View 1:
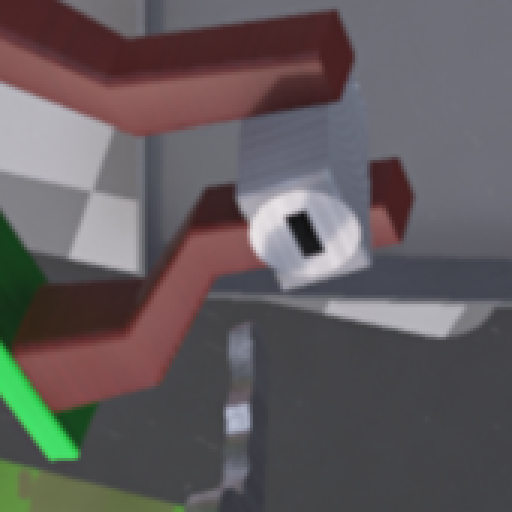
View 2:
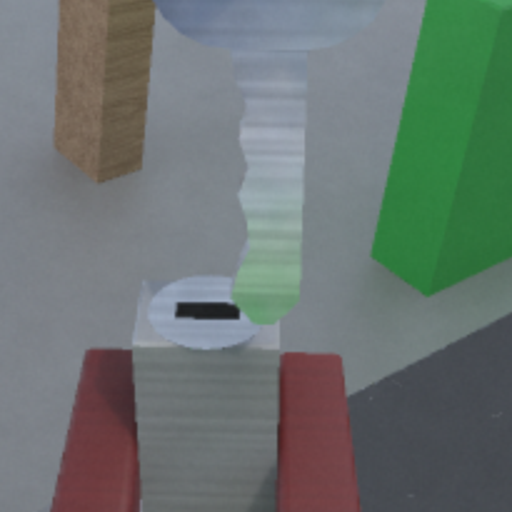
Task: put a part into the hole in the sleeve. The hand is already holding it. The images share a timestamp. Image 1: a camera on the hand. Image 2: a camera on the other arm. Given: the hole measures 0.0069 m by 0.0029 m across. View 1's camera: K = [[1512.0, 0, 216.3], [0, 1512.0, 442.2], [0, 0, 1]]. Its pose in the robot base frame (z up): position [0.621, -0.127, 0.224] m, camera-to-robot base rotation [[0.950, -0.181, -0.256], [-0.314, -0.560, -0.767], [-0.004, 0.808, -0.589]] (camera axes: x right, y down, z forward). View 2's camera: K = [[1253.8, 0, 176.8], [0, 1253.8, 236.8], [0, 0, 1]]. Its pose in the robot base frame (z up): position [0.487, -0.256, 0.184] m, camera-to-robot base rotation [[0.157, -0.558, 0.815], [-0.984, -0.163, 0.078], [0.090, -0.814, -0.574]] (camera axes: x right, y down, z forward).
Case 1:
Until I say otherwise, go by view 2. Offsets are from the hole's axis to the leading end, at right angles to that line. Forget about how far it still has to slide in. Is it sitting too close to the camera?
Yes
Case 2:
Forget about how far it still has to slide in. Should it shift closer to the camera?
No
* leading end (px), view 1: (250, 329)
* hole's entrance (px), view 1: (305, 234)
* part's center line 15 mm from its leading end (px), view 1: (245, 423)
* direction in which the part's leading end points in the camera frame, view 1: [0.05, -0.74, 0.67]
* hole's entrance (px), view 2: (207, 311)
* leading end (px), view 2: (264, 315)
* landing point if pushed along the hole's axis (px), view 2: (263, 368)
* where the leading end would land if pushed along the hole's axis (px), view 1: (252, 291)
